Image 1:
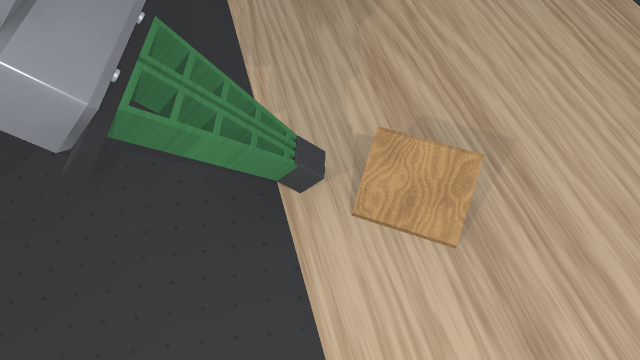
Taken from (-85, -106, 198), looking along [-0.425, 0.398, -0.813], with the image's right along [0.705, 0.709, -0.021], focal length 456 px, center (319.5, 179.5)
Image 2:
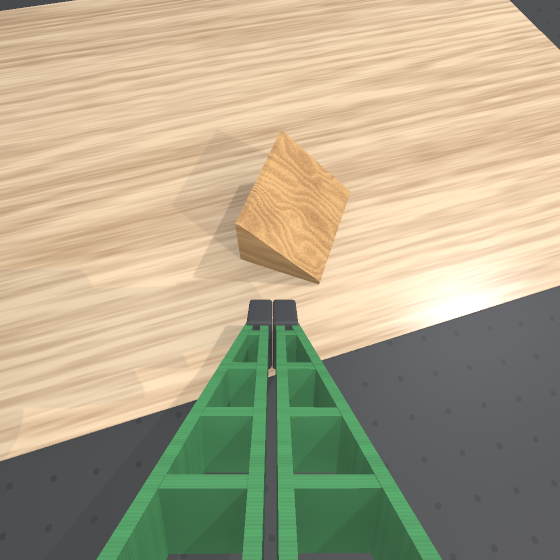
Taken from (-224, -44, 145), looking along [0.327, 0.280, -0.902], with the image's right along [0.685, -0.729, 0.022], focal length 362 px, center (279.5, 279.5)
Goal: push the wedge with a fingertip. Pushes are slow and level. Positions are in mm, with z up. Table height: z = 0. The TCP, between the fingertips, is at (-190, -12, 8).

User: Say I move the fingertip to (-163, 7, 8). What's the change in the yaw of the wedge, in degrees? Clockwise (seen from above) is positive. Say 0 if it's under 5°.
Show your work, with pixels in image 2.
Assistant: The push goes from (272, 321) to (282, 249).
In image 2, it goes mostly up.
The center of mass is at (288, 210).
The push's line passes through the center of mass.
Pushing up, through the center of mass, slides it with almost no turn.
Answer: 0
